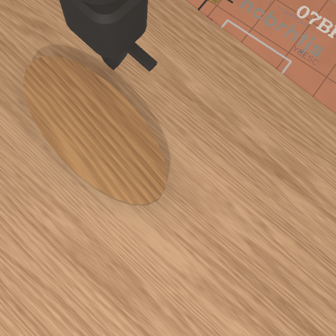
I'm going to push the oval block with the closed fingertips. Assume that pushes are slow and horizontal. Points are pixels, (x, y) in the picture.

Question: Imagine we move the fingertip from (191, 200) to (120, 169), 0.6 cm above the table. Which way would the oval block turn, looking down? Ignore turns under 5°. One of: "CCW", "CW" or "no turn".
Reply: CW
